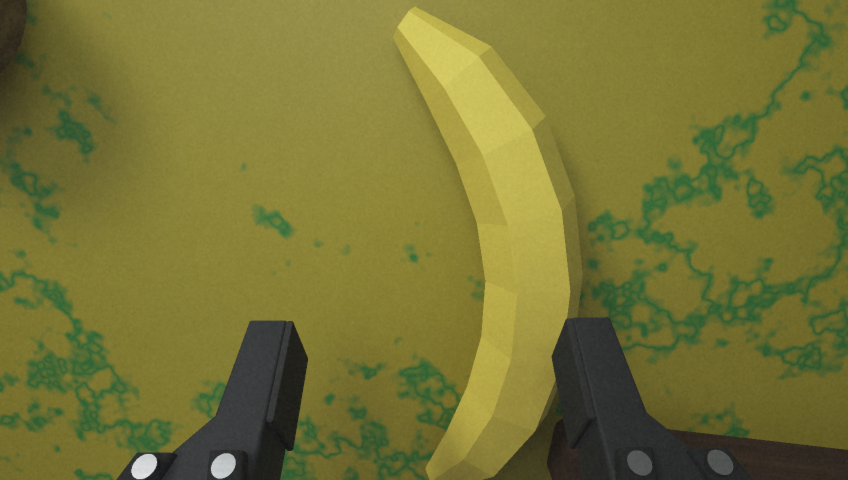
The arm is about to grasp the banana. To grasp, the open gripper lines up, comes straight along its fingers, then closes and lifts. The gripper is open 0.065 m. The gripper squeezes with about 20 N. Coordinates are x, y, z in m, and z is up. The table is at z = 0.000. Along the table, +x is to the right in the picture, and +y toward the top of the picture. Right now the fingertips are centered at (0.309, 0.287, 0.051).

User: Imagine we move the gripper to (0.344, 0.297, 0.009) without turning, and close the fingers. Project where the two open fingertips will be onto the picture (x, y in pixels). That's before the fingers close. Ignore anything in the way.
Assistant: (439, 256) and (636, 254)

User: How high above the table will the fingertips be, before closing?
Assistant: 0.009 m

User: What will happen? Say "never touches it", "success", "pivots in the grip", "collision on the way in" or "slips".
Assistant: success

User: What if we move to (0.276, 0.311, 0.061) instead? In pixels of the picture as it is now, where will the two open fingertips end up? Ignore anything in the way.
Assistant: (135, 261) and (428, 258)

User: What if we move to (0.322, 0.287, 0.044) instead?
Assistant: (356, 328) and (600, 326)

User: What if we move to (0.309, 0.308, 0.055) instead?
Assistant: (292, 266) and (567, 263)
